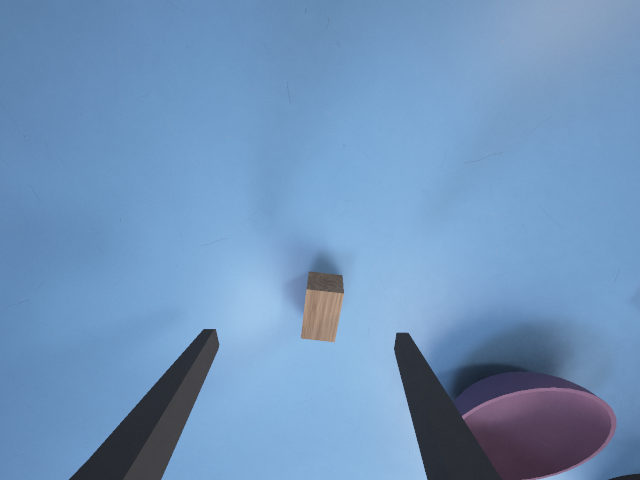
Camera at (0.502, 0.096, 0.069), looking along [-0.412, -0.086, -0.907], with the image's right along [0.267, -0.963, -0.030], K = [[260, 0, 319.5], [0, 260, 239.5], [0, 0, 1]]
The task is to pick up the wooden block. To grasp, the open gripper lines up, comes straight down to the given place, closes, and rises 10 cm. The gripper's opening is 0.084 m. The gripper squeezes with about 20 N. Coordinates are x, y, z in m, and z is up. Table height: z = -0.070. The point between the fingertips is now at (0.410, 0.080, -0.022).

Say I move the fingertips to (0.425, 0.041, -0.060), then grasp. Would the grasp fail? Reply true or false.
true

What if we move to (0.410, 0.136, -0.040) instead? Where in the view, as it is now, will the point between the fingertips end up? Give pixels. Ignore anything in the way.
(204, 288)

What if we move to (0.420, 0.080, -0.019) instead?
(310, 328)

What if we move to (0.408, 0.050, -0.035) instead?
(362, 335)
